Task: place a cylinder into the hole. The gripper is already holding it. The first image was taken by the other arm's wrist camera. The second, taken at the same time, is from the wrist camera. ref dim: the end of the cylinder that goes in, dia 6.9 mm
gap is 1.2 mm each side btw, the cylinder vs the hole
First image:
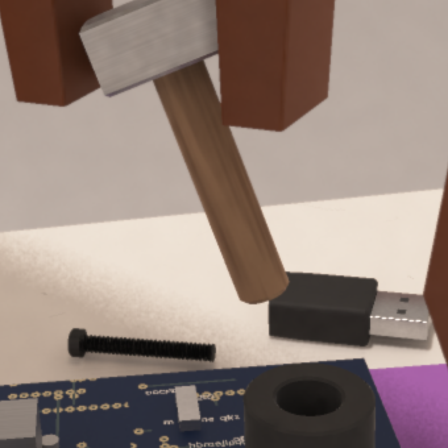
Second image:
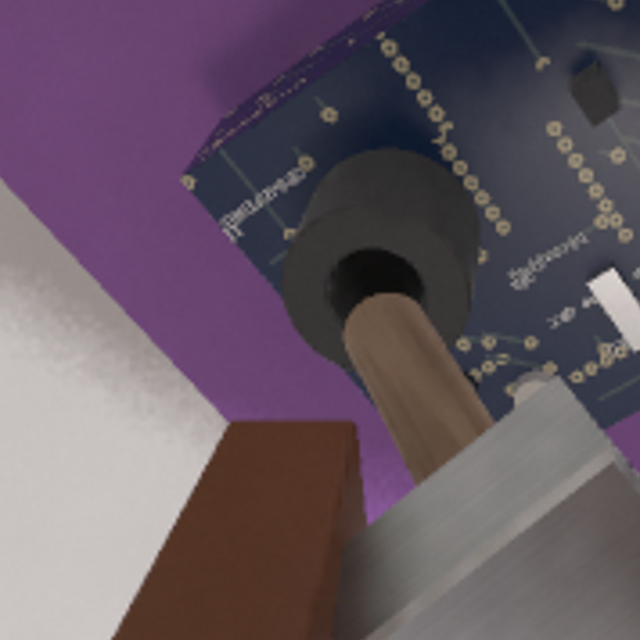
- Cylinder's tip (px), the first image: (266,295)
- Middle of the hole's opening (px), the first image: (308,395)
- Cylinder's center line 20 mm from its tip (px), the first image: (211,155)
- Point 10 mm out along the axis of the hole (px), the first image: (308,333)
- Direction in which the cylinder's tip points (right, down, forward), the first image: [0.38, 0.90, 0.20]
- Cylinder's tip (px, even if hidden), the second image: (383,328)
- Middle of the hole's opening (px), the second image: (375,295)
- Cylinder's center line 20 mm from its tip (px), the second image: (454,452)
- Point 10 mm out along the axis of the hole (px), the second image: (361,343)
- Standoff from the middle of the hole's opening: 18.1 mm
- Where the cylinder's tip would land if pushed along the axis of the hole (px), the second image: (407,239)
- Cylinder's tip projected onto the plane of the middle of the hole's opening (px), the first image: (268,410)

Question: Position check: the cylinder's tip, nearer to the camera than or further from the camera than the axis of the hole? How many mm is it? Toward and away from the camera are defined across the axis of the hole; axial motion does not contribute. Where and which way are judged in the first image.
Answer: 3.8 mm nearer

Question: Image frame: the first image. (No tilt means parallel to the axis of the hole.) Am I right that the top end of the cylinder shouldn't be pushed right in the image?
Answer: No

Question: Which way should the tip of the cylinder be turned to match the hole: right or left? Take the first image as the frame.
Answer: Left

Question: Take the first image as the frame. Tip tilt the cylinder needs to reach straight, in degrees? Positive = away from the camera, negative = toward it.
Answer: +9.7°

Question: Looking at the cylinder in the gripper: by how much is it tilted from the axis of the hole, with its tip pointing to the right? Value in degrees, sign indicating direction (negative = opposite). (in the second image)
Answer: -20.4

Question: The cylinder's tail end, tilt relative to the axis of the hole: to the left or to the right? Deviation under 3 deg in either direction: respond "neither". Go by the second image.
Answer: Right
